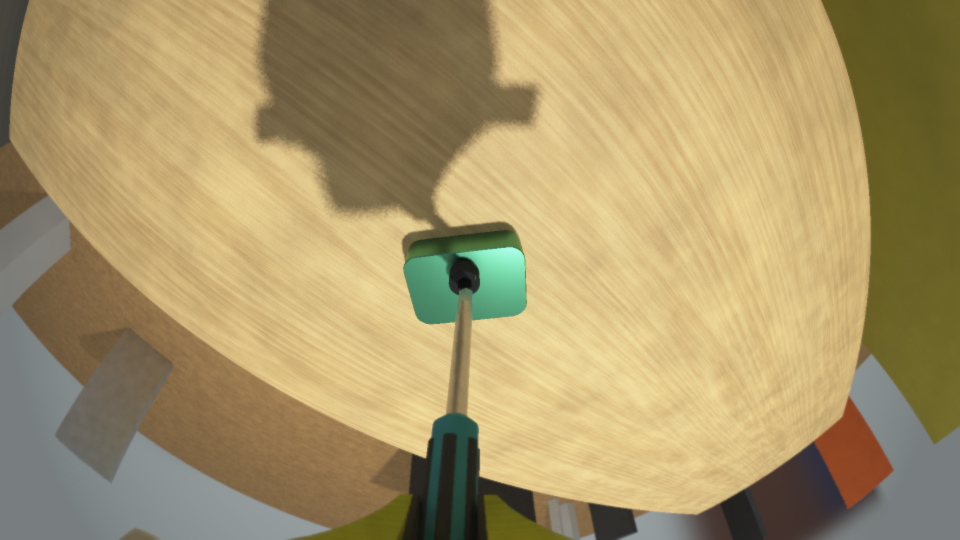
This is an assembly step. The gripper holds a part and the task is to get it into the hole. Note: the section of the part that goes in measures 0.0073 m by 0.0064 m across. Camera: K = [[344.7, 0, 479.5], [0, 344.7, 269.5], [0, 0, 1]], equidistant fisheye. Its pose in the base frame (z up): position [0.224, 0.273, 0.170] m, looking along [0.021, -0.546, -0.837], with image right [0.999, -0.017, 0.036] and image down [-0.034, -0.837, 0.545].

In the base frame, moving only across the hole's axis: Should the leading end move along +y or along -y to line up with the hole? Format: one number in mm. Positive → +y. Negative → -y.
+0.1
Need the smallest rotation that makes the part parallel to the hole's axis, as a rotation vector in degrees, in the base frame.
[0, 3, 0]
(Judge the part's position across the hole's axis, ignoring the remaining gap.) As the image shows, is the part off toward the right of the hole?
Yes
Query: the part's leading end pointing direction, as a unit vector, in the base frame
[0.05, 0.00, -1.00]
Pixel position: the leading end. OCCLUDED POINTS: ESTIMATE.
(465, 293)
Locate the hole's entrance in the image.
(464, 284)
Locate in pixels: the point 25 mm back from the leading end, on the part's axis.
(463, 328)
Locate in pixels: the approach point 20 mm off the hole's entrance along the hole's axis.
(464, 309)
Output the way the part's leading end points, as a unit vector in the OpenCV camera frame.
[0.02, -0.55, 0.84]
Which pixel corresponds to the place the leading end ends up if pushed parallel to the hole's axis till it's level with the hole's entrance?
(465, 284)
